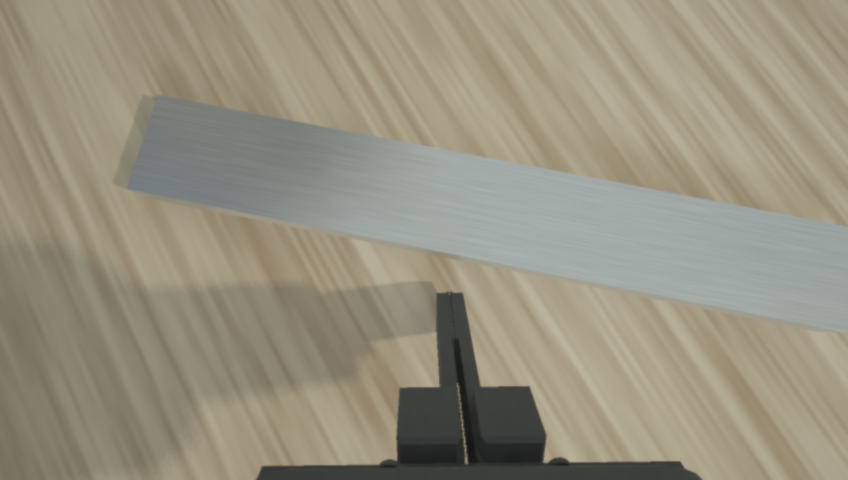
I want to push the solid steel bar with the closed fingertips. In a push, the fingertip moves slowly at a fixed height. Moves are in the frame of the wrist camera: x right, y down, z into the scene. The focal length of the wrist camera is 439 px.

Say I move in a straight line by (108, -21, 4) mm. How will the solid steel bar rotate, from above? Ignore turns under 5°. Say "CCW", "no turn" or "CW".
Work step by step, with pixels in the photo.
The push goes from (449, 311) to (721, 255).
In the photo, it goes mostly right.
The center of mass is at (483, 211).
The push's line passes below the center of mass.
Pushing right, below the center of mass, turns it counterclockwise.
Answer: CCW

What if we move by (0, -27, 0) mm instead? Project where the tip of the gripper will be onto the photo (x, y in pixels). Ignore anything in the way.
(449, 240)
